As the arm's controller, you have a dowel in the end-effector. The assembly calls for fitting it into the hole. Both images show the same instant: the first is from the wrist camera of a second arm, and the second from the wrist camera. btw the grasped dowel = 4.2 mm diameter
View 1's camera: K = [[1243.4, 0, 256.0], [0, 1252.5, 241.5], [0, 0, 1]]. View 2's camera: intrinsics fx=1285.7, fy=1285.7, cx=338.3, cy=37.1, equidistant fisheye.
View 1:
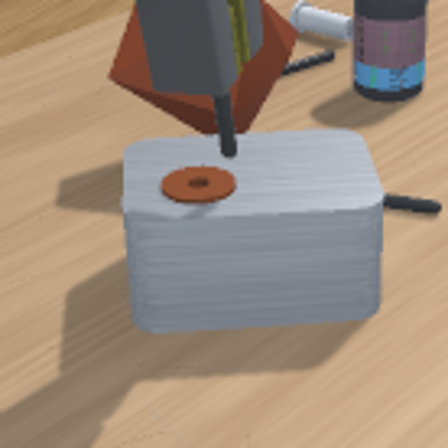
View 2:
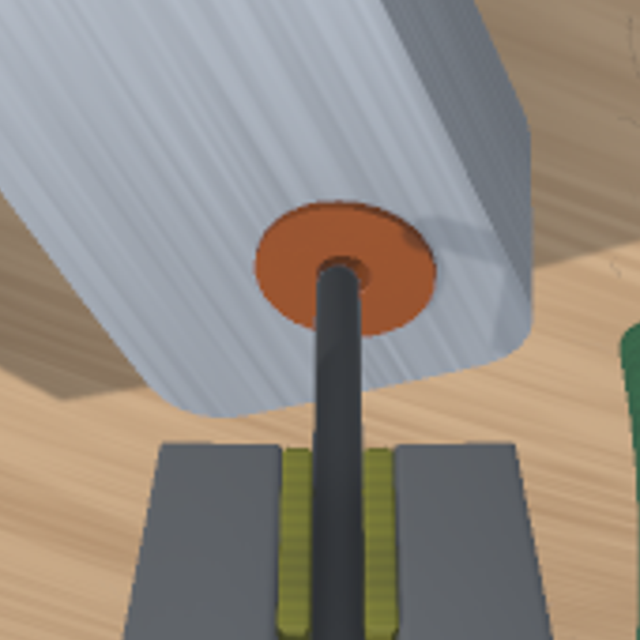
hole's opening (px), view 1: (198, 182)
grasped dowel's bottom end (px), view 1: (230, 157)
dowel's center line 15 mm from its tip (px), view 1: (222, 103)
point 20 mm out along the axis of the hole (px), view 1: (194, 109)
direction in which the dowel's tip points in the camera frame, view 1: [0.11, 0.82, 0.56]
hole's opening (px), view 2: (344, 276)
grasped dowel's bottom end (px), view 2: (338, 271)
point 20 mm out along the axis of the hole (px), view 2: (323, 424)
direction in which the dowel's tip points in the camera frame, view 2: [0.00, -0.61, 0.79]
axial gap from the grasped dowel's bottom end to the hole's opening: 8 mm
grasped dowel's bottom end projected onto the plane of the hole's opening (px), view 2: (346, 213)
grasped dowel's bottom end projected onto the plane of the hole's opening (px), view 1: (231, 187)
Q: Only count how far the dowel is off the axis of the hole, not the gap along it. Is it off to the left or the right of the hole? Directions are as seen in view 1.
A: right
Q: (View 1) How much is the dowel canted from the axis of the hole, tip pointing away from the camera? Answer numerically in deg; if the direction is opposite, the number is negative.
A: 4
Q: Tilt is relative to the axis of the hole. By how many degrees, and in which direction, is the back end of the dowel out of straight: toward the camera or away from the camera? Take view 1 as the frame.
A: 4°, toward the camera
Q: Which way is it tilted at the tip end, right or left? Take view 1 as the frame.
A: right
